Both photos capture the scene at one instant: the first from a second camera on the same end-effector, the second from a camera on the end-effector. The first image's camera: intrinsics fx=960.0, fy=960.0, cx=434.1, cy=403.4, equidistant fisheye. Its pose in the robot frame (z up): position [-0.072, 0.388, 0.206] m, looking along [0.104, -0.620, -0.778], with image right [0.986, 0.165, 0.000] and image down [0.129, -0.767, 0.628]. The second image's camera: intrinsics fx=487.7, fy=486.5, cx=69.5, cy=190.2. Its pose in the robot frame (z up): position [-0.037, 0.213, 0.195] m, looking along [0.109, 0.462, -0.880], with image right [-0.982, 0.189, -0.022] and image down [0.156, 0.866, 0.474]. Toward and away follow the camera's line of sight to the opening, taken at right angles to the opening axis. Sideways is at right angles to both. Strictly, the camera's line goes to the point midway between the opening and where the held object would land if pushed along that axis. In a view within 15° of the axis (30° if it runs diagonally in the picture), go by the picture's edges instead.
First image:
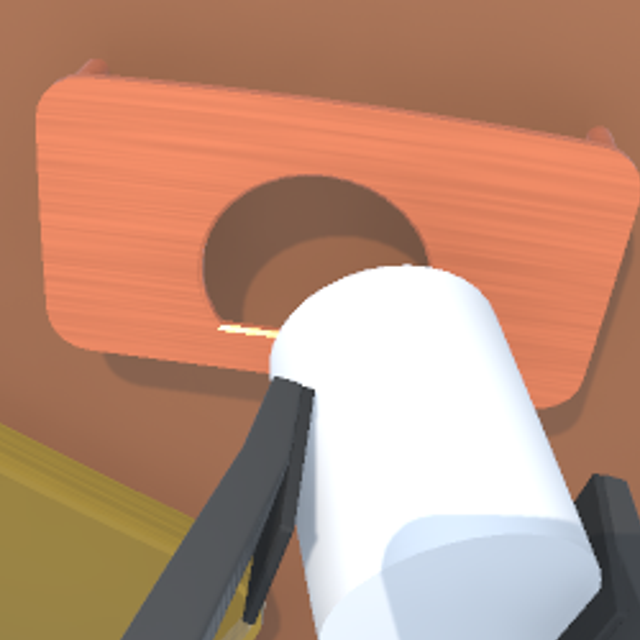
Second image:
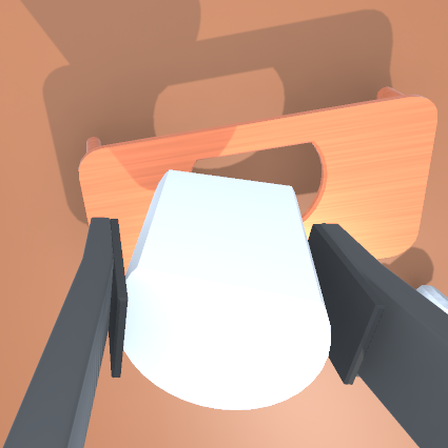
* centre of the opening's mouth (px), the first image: (314, 282)
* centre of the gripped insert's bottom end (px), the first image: (385, 357)
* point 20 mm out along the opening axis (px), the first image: (302, 346)
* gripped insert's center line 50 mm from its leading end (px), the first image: (459, 607)
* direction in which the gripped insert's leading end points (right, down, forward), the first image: [-0.23, -0.72, 0.65]
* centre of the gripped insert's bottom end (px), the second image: (221, 213)
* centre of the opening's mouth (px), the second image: (255, 188)
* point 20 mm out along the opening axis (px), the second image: (277, 221)
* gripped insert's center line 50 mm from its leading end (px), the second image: (216, 325)
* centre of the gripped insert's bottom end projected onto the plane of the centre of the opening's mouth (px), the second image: (209, 187)
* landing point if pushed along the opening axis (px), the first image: (389, 305)

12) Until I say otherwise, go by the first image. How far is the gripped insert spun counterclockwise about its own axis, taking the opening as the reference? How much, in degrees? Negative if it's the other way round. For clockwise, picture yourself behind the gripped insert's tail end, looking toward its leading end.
-12

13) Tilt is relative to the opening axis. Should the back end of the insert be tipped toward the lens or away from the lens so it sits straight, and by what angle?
Toward the lens, 7°

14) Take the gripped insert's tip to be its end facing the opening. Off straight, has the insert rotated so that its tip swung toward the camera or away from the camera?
Toward the camera

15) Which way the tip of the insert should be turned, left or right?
It should be turned to the right.

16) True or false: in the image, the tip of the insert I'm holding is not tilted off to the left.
False

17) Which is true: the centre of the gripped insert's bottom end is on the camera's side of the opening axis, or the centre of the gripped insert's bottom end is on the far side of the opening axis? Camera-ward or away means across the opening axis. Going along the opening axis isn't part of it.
far side

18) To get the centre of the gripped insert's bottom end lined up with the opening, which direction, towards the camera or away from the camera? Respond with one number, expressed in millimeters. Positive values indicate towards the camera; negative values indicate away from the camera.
2.9

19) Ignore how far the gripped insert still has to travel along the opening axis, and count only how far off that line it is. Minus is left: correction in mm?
-14.1 mm

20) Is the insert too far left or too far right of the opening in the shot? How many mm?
Right, 14.1 mm
